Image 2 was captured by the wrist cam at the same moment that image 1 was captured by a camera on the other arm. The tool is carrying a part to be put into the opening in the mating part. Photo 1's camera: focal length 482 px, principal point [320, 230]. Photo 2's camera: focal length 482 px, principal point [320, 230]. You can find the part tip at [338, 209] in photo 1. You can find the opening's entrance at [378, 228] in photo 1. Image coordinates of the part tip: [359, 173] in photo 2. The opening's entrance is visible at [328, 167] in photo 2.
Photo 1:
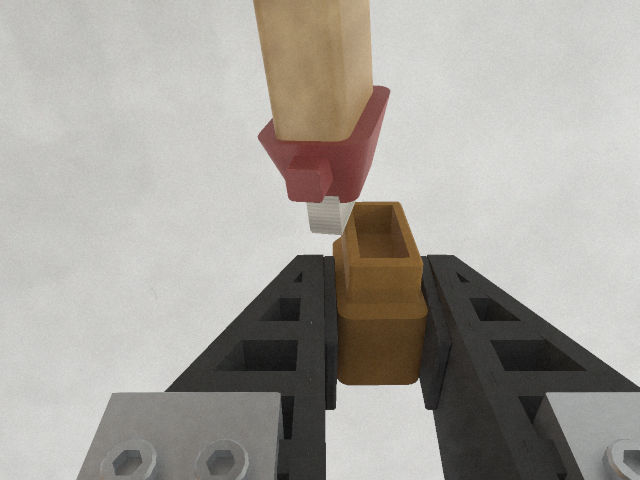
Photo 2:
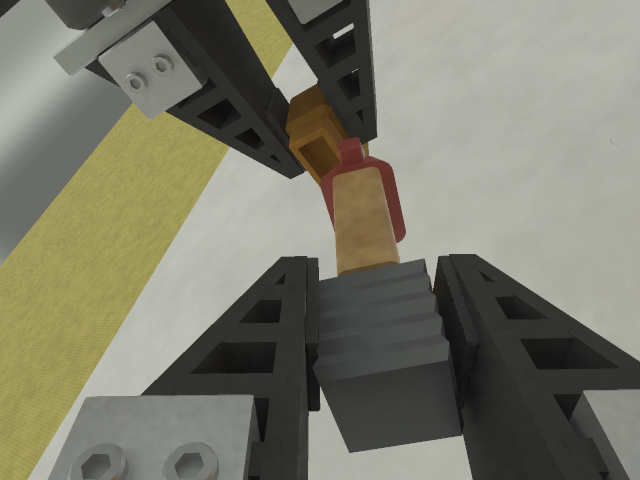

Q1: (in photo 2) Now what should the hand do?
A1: Swing the part's rear end 2° left and 8° away from the camera, pivoting on its tip. Turn it 17° counterclockwise, as seen from its rear end. Shift the part 7.8 mm left and 1.0 mm toward the camera. Then slide it straight in.

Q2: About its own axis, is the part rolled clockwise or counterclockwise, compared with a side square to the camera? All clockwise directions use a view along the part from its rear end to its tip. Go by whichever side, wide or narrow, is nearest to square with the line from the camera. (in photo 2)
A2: counterclockwise

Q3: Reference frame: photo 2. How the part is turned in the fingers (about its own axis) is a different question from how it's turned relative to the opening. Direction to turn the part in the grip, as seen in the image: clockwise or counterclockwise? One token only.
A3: clockwise

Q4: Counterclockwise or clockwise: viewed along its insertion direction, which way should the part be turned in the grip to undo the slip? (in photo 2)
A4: It should be turned clockwise in the grip.

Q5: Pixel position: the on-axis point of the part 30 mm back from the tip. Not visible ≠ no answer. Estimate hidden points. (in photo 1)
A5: [319, 18]

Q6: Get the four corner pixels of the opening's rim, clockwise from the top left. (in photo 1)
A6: [351, 205], [392, 204], [410, 257], [360, 258]

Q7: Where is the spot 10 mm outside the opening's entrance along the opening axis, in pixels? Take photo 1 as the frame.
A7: [381, 170]

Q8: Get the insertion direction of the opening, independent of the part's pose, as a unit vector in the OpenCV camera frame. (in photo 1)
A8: [0.00, 0.87, 0.49]

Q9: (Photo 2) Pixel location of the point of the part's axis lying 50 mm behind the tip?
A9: [380, 315]

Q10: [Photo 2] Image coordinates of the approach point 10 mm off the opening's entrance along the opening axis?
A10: [327, 192]

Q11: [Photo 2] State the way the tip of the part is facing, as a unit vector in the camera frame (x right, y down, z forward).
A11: [0.00, -0.57, 0.82]

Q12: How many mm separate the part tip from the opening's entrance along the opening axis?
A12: 1.2 mm

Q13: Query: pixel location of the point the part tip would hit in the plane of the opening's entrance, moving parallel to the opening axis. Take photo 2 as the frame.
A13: [359, 170]

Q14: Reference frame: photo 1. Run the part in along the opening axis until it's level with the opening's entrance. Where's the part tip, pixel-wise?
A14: [337, 215]

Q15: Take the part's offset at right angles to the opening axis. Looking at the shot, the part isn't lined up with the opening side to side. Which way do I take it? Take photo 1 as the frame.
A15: Right

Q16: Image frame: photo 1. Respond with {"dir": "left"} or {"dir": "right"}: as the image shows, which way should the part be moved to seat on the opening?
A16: {"dir": "right"}

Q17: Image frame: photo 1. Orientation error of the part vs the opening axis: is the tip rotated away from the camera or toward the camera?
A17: away

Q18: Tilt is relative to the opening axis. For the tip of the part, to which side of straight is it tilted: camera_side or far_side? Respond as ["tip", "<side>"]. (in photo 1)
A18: ["tip", "far_side"]
